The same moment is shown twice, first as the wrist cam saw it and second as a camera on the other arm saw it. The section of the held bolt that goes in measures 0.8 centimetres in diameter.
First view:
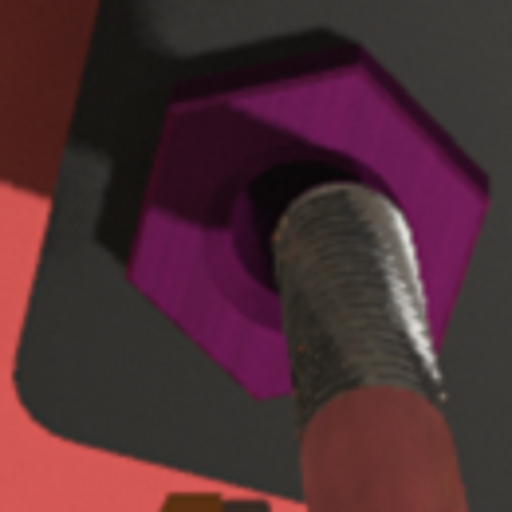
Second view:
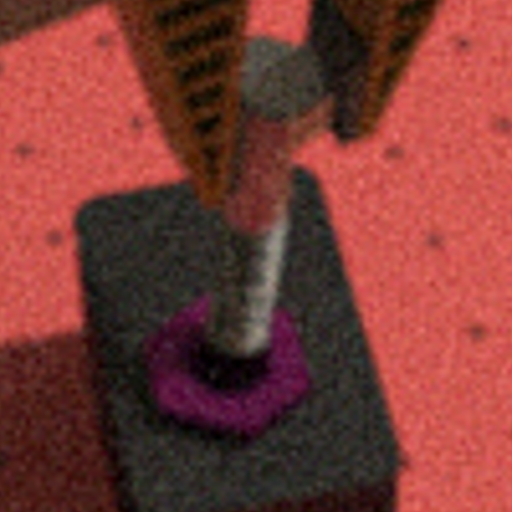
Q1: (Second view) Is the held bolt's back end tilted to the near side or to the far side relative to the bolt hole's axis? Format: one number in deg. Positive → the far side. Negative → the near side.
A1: 1
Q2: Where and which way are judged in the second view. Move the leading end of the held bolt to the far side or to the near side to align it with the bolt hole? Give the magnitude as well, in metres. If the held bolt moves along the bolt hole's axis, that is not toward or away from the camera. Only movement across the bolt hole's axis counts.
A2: 0.0022 m to the near side
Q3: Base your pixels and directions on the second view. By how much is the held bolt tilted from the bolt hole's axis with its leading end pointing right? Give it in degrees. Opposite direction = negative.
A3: -6
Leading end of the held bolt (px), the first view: [341, 242]
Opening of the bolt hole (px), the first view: [305, 242]
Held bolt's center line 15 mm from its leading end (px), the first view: [362, 366]
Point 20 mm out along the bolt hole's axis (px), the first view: [293, 398]
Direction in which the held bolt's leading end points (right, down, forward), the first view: [-0.12, -0.60, 0.79]
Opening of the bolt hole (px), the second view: [226, 358]
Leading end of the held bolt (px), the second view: [236, 329]
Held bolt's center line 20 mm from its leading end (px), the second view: [250, 229]
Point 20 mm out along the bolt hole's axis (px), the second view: [224, 262]
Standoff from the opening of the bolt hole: 0.0031 m
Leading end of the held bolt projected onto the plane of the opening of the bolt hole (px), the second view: [236, 344]
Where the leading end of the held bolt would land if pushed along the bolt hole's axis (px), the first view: [342, 221]
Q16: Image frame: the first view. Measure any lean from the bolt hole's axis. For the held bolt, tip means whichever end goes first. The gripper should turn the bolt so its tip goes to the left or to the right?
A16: So the tip goes to the right.
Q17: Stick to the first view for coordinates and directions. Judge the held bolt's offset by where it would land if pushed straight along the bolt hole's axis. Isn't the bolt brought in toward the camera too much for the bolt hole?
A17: Yes
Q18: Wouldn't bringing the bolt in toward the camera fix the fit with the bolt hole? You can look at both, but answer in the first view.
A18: No
